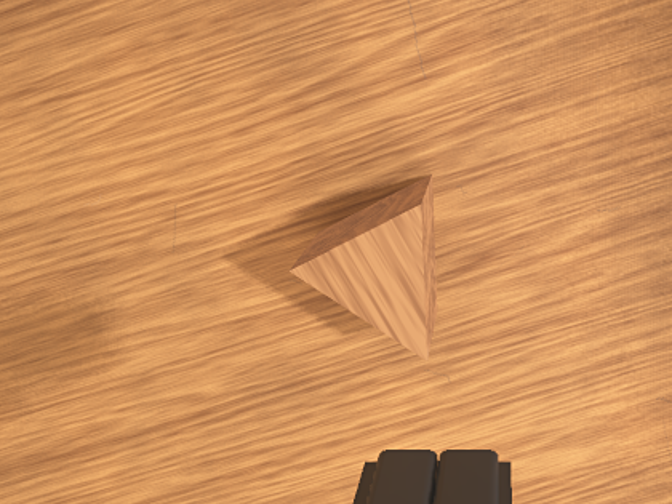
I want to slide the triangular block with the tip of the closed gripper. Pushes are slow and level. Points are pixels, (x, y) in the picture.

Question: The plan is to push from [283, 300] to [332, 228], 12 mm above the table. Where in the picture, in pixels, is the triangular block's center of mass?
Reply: [388, 258]

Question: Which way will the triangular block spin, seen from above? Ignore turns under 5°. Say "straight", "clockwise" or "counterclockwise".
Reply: clockwise
